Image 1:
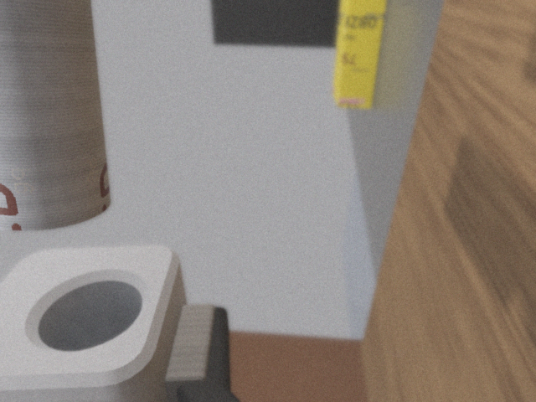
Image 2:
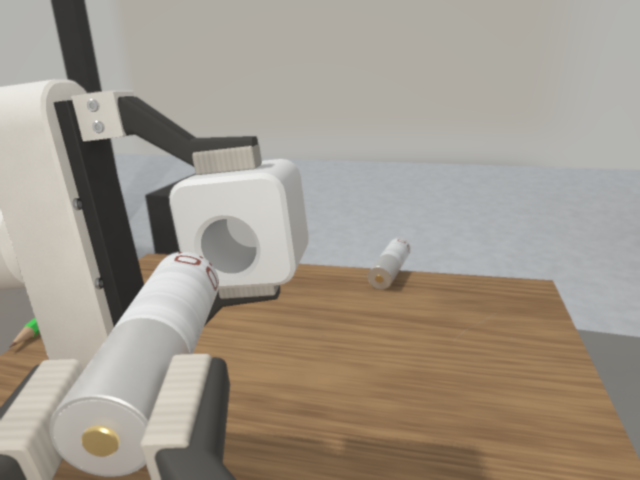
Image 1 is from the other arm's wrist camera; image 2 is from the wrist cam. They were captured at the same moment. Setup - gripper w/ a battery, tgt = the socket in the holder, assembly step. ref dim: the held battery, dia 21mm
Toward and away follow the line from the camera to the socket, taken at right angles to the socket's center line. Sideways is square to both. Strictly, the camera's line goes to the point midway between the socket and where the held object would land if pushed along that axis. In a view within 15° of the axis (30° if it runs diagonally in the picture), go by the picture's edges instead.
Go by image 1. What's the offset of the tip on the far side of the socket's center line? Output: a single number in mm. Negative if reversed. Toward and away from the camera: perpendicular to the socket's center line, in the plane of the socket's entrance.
-5
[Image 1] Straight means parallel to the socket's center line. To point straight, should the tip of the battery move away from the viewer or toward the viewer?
away
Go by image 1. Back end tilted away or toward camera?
away
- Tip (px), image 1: (50, 208)
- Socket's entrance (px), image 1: (89, 305)
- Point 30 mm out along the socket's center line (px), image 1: (50, 186)
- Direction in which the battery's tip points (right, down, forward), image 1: [-0.04, 0.93, 0.37]
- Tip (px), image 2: (187, 280)
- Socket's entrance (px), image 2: (227, 248)
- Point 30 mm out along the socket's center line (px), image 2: (198, 277)
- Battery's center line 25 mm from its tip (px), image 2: (166, 319)
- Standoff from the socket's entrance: 28 mm
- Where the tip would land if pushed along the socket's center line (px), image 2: (215, 253)
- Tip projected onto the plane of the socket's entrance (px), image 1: (88, 321)
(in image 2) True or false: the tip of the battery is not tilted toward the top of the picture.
False
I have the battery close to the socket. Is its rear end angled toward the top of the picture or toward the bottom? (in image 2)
Bottom
